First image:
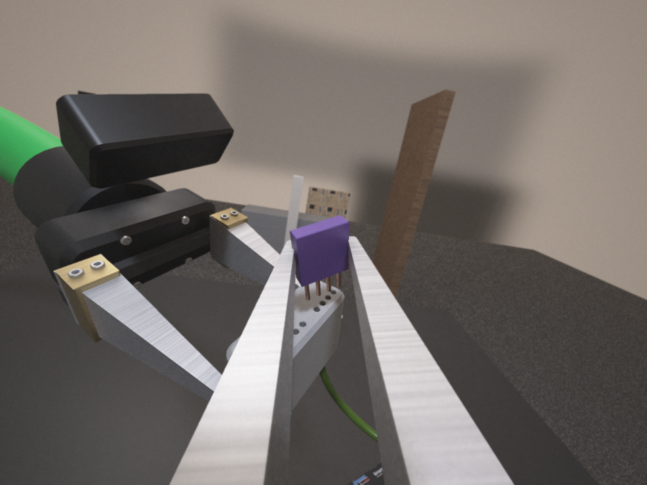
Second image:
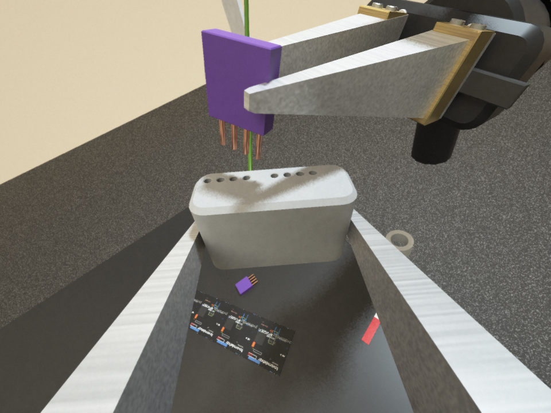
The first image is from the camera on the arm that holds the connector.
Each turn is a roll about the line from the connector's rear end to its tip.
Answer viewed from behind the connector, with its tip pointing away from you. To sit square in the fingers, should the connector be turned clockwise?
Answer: Yes
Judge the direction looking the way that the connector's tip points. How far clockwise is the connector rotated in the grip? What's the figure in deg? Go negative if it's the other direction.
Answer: -25
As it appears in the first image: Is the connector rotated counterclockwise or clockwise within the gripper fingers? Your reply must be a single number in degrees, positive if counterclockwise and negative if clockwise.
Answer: 25
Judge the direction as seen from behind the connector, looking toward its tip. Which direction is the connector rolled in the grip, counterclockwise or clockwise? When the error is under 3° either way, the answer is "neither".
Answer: Counterclockwise
